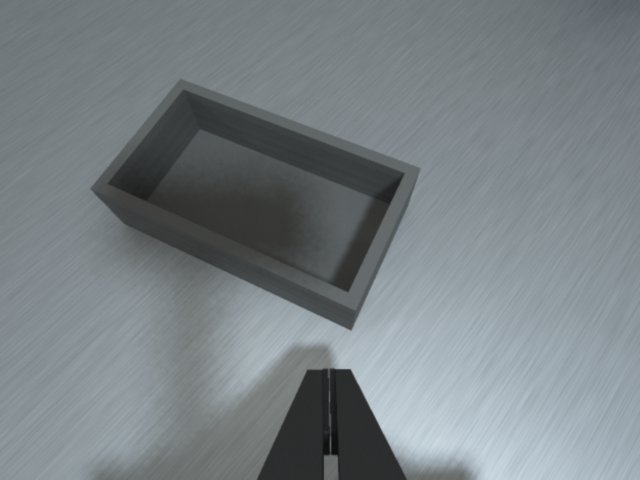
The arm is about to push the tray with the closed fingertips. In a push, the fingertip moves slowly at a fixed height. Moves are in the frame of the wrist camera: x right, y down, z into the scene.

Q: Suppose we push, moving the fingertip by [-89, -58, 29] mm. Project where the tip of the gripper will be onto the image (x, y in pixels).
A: [69, 182]

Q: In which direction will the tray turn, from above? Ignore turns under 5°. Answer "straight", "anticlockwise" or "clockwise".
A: straight
